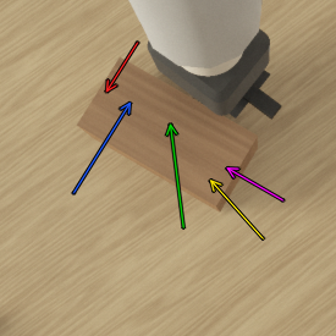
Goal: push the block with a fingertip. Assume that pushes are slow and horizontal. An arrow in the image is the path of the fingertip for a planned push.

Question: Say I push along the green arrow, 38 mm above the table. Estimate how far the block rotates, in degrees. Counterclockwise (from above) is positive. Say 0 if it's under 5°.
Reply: 9
